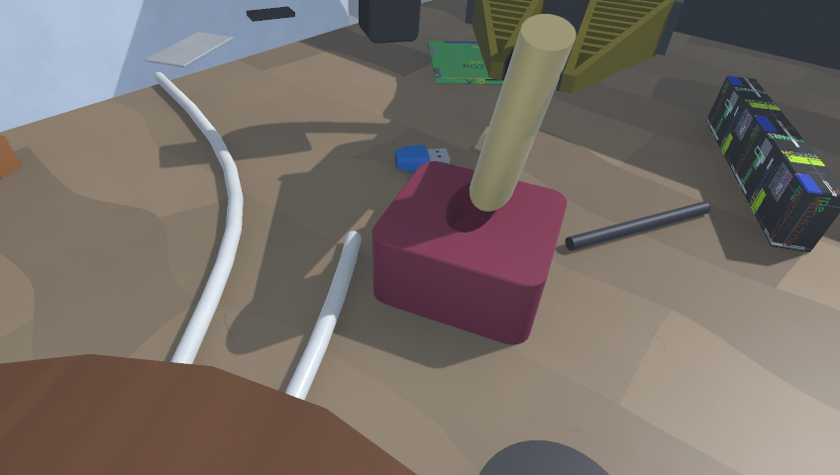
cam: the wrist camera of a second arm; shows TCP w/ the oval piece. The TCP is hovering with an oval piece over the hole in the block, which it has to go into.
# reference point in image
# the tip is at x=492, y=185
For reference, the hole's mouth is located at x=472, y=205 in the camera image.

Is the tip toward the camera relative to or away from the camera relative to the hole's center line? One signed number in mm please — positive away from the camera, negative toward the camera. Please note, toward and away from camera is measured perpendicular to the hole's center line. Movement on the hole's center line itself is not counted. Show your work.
Tip at x=492, y=185, hole at x=472, y=205
Gap along the axis ≈ 7.0 mm
Pushed straight in, it lands at x=490, y=199
Its miss has a component of 8.0 px away from the camera
Scale that way ≈ 1.43 px/mm
Offset = 8.0 / 1.43 = 5.6 mm
So: 5.6

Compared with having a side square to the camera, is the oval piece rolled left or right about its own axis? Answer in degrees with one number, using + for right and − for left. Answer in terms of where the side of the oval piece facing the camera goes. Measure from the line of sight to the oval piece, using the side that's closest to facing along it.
-3

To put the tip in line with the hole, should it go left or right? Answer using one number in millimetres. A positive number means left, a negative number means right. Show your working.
Tip at x=492, y=185, hole at x=472, y=205
Gap along the axis ≈ 7.0 mm
Pushed straight in, it lands at x=490, y=199
Its miss has a component of 17.1 px right
Scale that way ≈ 2.48 px/mm
Offset = 17.1 / 2.48 = 6.9 mm
So: 6.9

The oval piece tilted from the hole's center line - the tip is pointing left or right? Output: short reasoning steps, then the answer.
Tip at x=492, y=185
50 mm back along its center line: x=535, y=67
If it were straight, that would be at x=513, y=61
The difference has a component of 22.4 px right
At about 3.03 px/mm, that's 22.4 / 3.03 = 7.4 mm
Its top leans asin(7.4 / 50) = 9° that way, so its tip points left
So: left

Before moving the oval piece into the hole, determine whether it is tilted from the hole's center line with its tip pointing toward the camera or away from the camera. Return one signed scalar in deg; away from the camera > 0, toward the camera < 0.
2

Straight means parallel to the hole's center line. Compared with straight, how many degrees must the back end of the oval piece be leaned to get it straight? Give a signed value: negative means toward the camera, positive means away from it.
+2°

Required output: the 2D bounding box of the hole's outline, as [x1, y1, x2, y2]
[445, 181, 497, 232]

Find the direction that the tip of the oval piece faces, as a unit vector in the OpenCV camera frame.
[-0.18, 0.71, 0.68]

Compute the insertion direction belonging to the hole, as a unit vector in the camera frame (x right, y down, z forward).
[-0.05, 0.76, 0.65]

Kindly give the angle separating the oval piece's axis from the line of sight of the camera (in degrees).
56°

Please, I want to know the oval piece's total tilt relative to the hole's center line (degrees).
9°
